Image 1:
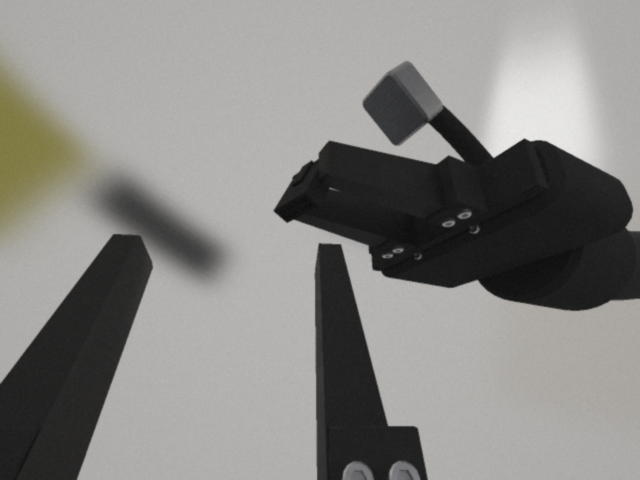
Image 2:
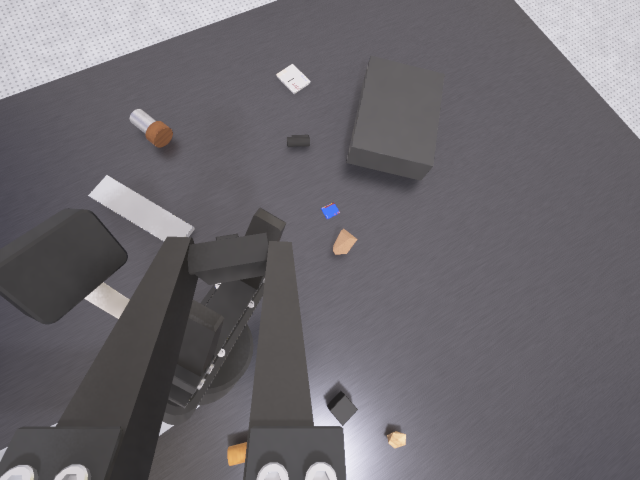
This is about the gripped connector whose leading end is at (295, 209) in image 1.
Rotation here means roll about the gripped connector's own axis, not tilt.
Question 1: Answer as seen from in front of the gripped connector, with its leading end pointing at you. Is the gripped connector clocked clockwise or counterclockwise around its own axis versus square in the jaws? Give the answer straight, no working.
Clockwise

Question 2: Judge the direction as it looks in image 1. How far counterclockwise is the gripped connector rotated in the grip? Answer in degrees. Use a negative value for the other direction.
-12

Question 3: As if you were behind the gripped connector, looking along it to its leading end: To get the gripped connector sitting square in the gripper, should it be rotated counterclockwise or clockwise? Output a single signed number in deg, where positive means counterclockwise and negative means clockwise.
-12
